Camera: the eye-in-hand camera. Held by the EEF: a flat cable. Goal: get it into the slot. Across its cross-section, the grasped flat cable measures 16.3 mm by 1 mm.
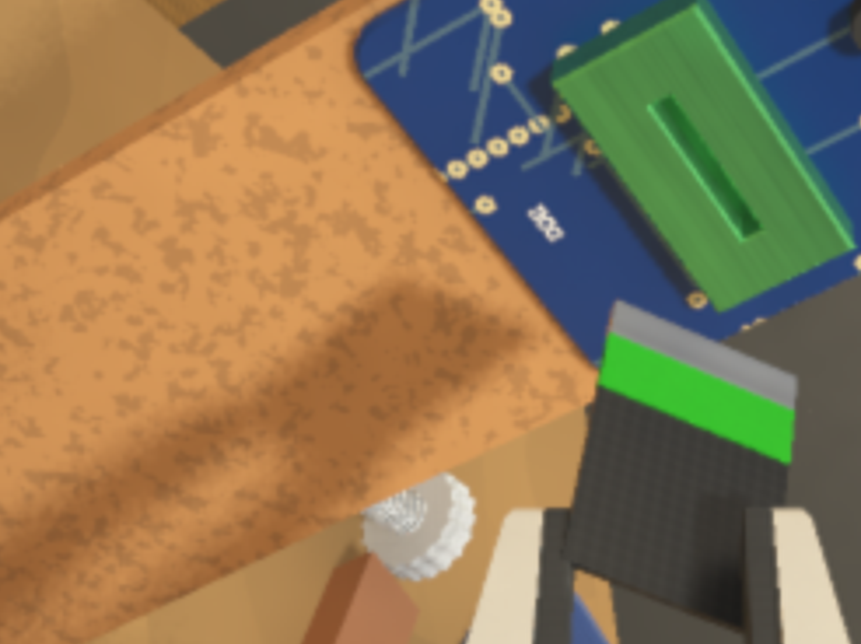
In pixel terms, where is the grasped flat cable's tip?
(705, 342)
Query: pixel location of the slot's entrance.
(708, 170)
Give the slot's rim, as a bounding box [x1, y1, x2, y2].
[650, 96, 763, 240]
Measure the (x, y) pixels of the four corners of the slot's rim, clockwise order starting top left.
(650, 107), (670, 96), (763, 230), (743, 240)
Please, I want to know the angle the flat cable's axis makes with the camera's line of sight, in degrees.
41.2
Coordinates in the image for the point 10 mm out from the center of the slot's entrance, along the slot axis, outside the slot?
(710, 228)
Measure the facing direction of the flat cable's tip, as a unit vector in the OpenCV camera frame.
[0.12, -0.64, 0.76]
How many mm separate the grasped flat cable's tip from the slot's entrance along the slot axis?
29.8 mm
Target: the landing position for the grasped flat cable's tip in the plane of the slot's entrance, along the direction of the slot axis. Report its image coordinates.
(698, 153)
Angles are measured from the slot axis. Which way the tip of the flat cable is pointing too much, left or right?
It points too much to the right.
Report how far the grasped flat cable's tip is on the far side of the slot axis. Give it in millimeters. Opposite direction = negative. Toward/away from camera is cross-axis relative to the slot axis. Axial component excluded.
-1.9
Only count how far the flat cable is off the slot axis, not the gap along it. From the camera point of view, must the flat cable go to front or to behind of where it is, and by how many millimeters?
To behind, 1.9 mm
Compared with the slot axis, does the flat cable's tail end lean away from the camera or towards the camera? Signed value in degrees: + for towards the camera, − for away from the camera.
-3.5
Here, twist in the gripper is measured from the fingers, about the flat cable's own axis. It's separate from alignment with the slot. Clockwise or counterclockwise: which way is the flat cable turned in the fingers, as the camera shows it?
clockwise
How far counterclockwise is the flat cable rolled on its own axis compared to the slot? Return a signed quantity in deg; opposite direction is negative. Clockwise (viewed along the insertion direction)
33.6
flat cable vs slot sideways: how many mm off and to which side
0.8 mm, left
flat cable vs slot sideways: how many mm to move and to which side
0.8 mm, right
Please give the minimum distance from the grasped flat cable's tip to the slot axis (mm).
2.1
